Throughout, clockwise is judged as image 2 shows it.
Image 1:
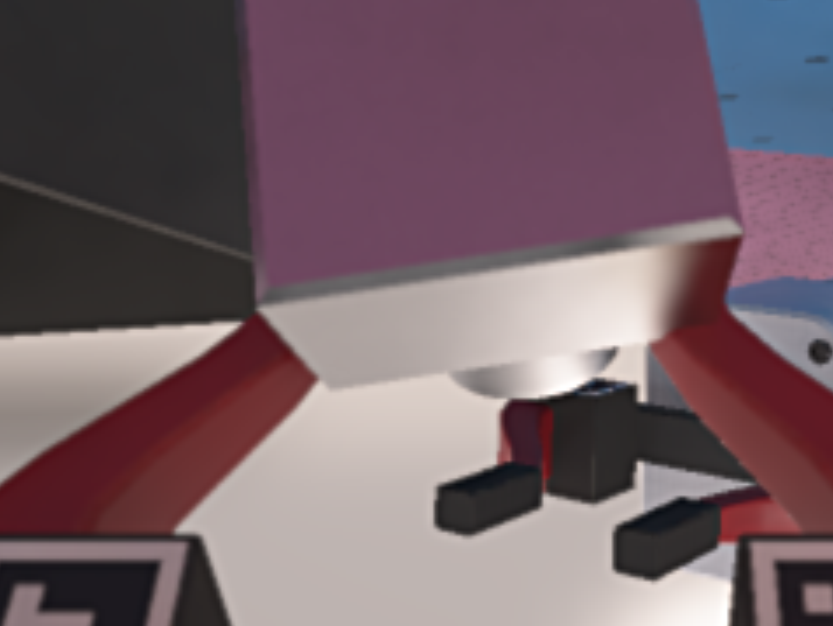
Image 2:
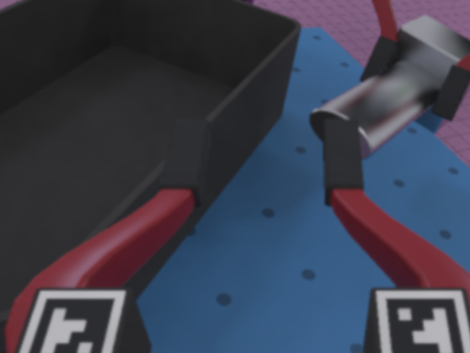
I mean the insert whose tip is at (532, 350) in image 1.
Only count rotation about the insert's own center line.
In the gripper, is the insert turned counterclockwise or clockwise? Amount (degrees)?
8.9° clockwise
